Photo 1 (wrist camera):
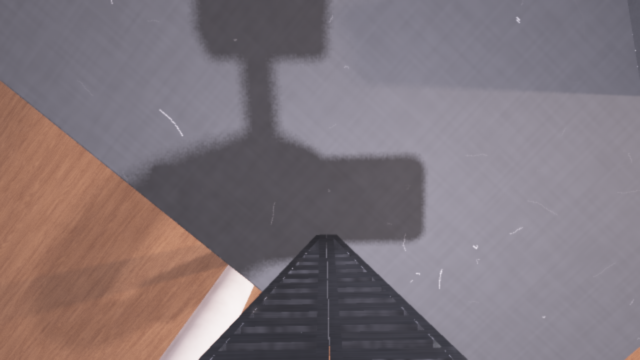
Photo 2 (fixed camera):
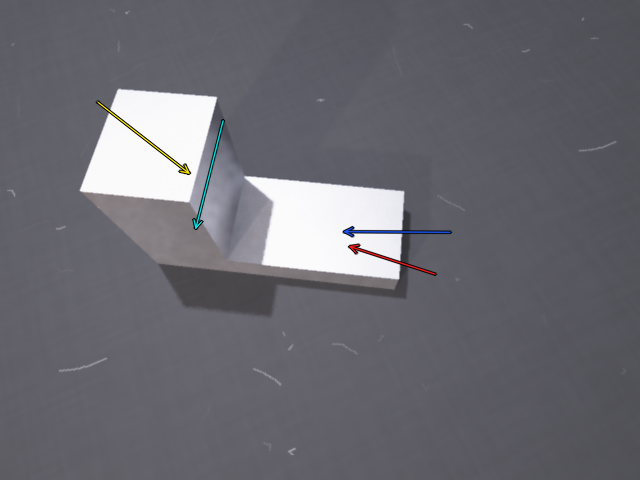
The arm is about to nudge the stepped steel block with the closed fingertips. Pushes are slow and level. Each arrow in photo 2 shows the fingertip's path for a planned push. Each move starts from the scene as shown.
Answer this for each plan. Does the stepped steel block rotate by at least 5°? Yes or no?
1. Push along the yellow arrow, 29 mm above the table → No
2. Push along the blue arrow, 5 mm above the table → No
